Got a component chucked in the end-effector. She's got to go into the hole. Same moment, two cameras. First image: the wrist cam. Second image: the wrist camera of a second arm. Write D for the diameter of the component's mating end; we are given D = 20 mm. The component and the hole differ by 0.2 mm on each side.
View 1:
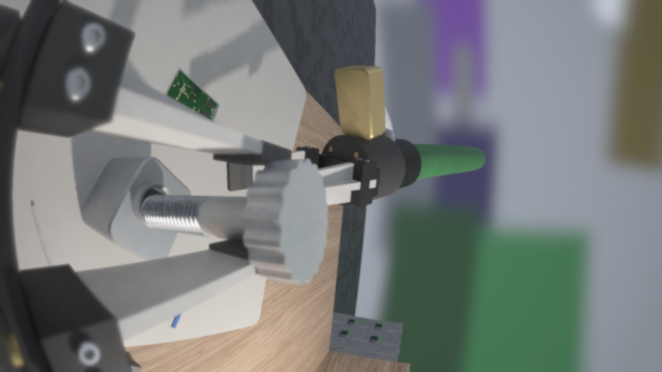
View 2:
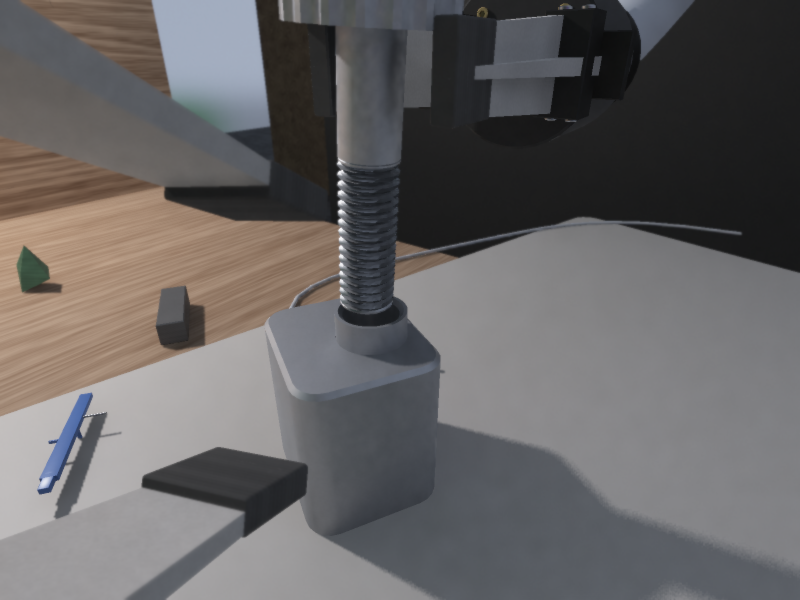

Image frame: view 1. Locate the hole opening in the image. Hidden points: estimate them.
(156, 204)
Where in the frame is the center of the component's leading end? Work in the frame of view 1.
(153, 211)
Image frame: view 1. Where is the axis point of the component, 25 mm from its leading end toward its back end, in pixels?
(178, 213)
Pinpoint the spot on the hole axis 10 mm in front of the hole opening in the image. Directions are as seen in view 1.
(165, 206)
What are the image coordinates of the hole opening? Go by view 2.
(370, 309)
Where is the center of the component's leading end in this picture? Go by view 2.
(366, 301)
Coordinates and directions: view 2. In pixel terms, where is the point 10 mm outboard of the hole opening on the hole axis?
(370, 284)
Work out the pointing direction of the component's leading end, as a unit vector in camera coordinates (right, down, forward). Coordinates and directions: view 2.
[-0.05, 0.85, 0.52]
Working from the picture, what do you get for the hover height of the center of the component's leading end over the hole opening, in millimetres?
0.9
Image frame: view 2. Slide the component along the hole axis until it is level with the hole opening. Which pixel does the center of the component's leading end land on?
(366, 303)
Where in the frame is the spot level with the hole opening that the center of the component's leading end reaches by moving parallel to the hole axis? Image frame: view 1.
(152, 211)
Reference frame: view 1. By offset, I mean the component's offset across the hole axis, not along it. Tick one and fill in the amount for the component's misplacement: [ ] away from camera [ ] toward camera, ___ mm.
Toward camera, 2.1 mm
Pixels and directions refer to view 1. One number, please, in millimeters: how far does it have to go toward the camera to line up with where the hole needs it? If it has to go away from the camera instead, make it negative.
-2.1 mm
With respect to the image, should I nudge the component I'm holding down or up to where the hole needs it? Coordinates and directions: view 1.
up
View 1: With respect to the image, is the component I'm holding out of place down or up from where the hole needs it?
down
